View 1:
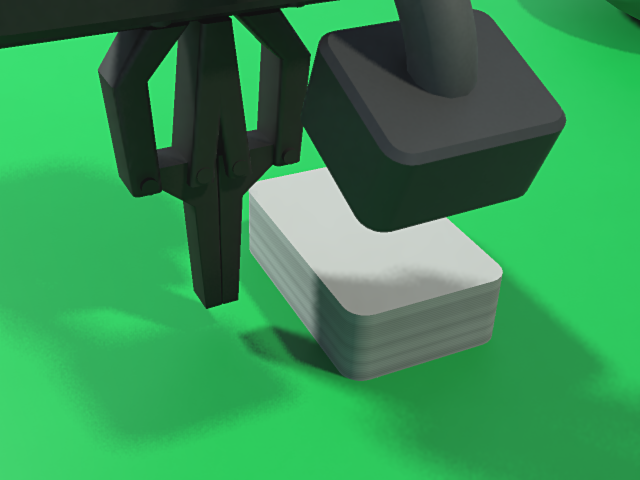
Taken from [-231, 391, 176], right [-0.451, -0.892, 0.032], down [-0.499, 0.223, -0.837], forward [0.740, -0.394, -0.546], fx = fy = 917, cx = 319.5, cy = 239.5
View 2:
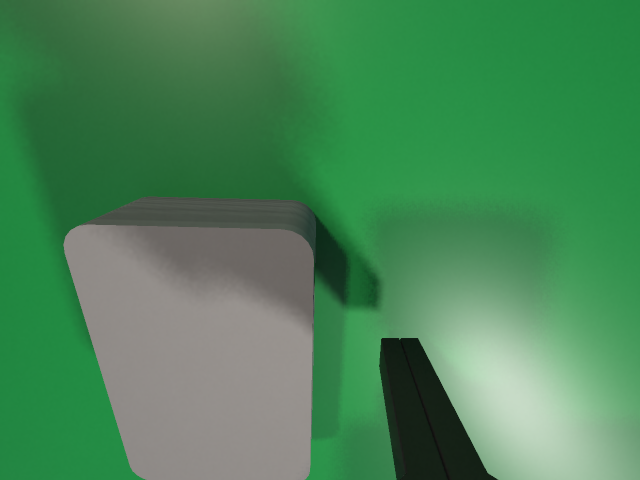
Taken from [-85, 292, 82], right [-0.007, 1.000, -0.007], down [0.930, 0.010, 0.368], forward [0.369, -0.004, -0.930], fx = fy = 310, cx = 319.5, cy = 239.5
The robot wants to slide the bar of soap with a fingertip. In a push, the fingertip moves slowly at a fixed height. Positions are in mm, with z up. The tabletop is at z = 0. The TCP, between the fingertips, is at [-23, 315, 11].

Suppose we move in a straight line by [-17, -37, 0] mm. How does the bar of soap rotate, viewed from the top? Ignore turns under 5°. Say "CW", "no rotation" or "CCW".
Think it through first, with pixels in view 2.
The push goes from [398, 352] to [264, 300].
In view 2, it goes mostly left.
The center of mass is at [221, 346].
The push's line passes above the center of mass.
Pushing left, above the center of mass, turns it counterclockwise.
Answer: CCW

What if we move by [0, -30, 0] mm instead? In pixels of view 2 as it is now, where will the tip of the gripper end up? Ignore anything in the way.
[293, 351]

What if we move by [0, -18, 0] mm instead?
[335, 352]

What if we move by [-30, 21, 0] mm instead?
[494, 259]

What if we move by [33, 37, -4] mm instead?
[494, 421]
